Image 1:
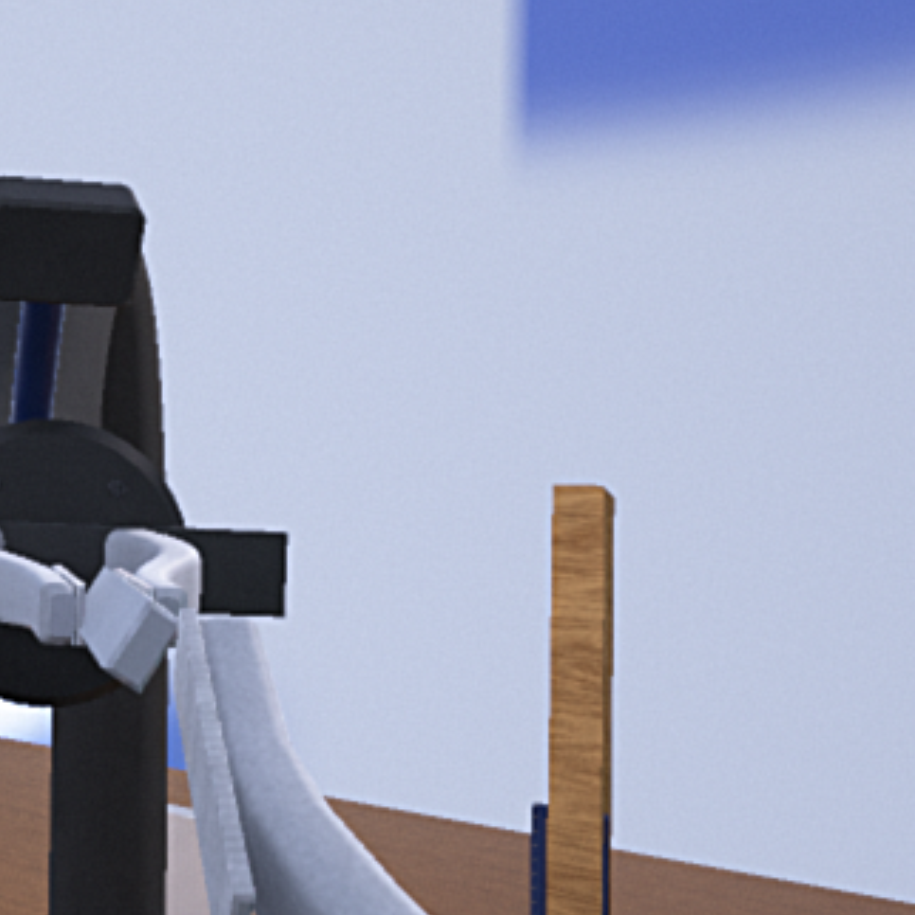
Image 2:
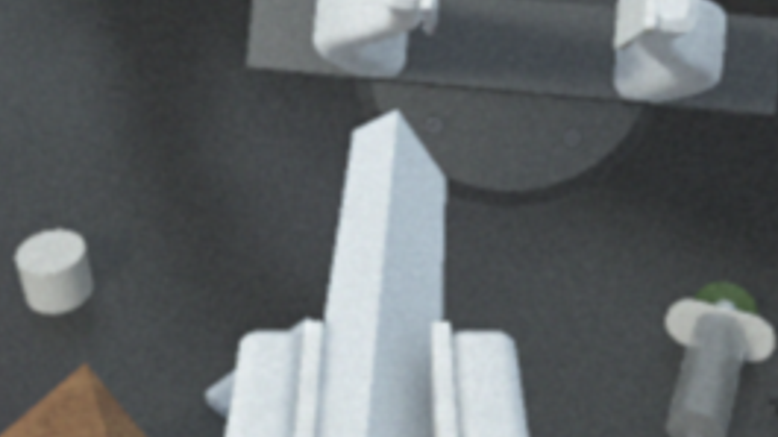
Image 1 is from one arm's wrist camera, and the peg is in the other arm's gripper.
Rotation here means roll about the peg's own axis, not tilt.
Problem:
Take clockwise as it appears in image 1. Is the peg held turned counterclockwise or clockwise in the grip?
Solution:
clockwise
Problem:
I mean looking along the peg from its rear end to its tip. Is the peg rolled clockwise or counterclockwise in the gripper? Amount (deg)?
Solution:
32° counterclockwise
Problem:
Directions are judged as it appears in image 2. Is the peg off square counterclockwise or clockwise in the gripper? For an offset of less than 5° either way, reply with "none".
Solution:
counterclockwise
